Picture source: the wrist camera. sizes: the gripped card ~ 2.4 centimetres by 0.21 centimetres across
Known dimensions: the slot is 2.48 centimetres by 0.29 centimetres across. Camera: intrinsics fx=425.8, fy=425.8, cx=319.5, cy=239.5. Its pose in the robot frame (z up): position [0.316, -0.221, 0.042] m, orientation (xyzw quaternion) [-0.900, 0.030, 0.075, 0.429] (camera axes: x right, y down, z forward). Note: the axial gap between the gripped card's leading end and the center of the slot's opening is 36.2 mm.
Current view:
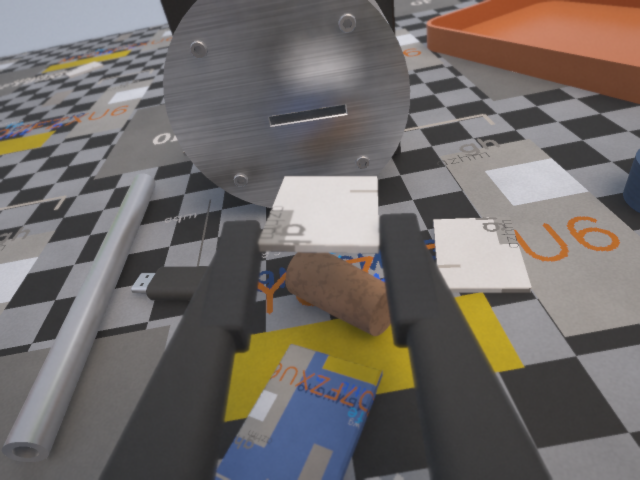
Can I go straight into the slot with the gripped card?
Not yet. Swing the gripped card's back end 6° to the right and 6° further from the camera, pivoting on its leading end. Twist it 6° anticlockwise, as seen from its back end. Shift the gripped card 6.5 mm to the left and 2.3 mm nearer to the camera. Then guide it straight in.
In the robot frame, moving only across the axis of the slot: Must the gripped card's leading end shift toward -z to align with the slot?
No
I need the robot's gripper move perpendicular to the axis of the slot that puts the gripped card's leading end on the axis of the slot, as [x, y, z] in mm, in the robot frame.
[-6.0, -0.1, 3.3]
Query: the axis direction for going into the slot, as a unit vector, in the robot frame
[-0.02, 1.00, 0.00]
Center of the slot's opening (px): (307,115)
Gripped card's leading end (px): (330,179)
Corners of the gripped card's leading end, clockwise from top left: (284,176), (377,176), (376,183), (285,183)
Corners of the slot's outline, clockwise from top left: (269,117), (345,105), (346,113), (271,125)
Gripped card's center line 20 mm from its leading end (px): (323,218)
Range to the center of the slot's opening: 14.3 cm
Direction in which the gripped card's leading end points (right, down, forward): [0.10, -0.54, 0.83]
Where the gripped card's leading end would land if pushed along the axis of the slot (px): (327,122)
